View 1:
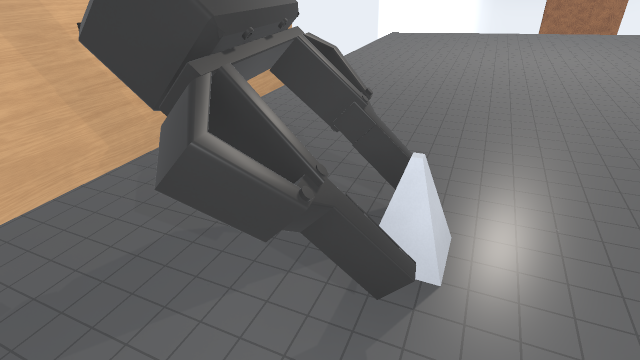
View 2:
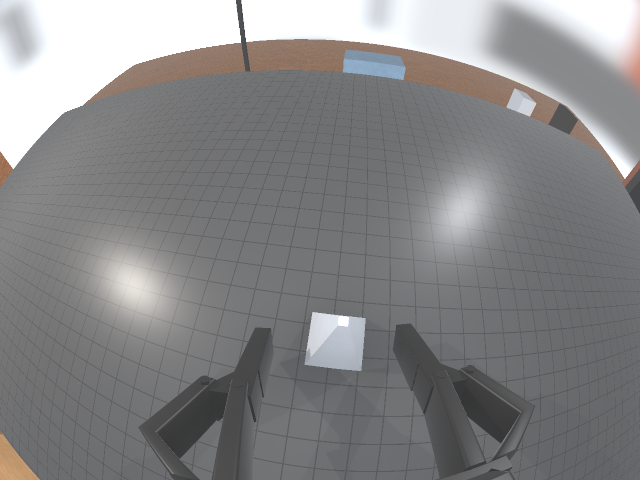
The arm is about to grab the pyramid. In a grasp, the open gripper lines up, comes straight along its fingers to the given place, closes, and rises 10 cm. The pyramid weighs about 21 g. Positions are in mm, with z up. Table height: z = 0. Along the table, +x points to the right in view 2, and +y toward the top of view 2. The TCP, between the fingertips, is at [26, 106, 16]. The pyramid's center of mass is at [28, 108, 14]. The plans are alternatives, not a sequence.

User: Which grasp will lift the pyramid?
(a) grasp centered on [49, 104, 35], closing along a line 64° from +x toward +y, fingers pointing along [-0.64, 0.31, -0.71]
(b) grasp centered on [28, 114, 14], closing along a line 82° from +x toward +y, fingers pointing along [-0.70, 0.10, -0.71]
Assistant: (b)

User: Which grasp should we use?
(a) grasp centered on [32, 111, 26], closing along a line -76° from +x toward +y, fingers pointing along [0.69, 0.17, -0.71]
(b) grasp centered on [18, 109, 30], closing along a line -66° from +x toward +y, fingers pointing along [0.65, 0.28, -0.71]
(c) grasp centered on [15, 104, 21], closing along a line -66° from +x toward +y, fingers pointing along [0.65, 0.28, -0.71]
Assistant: (a)

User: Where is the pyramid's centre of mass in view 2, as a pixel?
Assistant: [337, 336]
